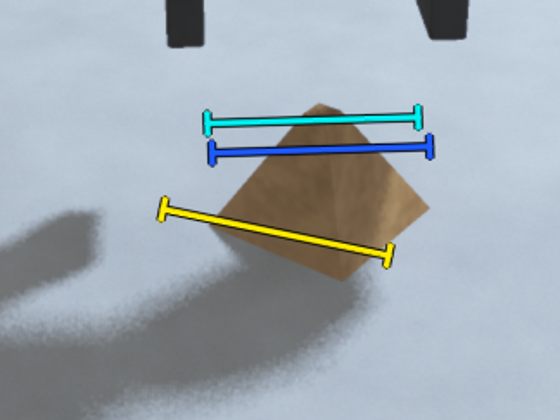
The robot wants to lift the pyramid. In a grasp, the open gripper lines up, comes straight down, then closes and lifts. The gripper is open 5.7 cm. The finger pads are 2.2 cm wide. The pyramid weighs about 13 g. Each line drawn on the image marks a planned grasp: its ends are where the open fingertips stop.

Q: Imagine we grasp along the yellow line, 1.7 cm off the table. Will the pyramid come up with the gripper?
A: No.
